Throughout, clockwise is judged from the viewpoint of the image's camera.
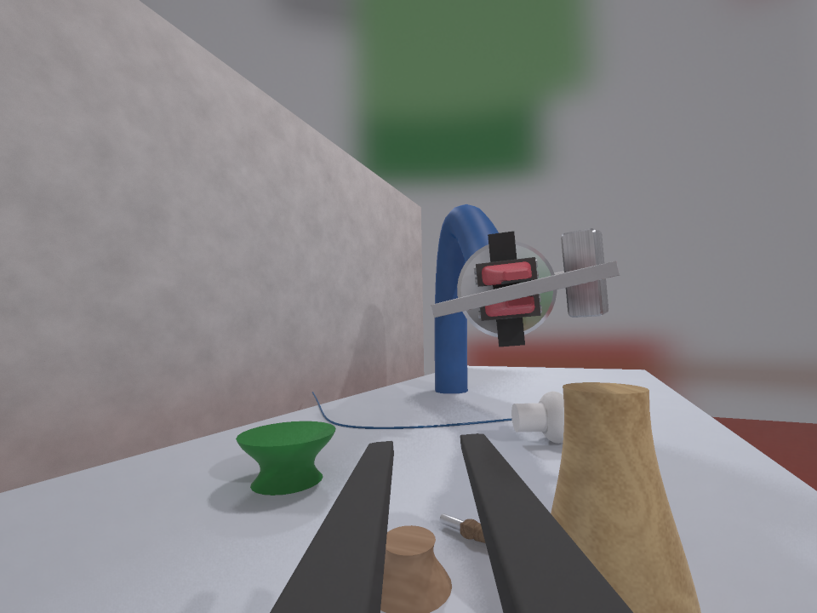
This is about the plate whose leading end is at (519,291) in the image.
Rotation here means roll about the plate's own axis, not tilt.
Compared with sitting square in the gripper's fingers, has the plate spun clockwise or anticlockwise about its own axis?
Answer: Anticlockwise

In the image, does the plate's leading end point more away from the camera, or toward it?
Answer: Toward

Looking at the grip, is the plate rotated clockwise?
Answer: No
